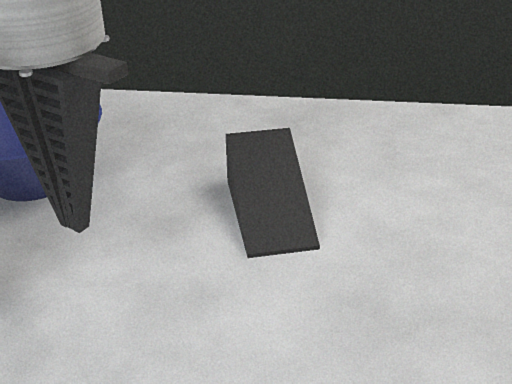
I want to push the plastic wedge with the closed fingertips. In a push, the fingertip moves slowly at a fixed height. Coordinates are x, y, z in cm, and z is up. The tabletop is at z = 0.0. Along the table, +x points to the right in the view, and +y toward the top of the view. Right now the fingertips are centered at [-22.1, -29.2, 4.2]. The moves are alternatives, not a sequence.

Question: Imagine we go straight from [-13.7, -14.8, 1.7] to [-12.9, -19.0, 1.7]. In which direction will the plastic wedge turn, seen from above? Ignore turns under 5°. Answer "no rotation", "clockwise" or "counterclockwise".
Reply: no rotation

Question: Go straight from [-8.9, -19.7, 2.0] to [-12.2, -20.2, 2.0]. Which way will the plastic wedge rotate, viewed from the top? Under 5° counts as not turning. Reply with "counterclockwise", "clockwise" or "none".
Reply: counterclockwise

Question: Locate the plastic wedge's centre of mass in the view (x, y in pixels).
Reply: [266, 186]

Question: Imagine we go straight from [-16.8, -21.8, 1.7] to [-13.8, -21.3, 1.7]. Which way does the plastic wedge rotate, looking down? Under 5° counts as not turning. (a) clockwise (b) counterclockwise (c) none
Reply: c

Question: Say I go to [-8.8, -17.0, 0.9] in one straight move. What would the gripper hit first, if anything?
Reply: The plastic wedge
